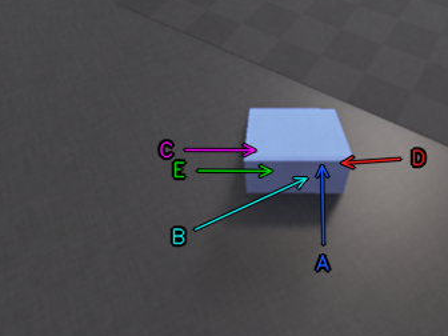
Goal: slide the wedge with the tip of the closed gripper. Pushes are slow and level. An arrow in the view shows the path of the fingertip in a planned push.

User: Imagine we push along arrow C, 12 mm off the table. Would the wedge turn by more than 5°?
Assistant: No.
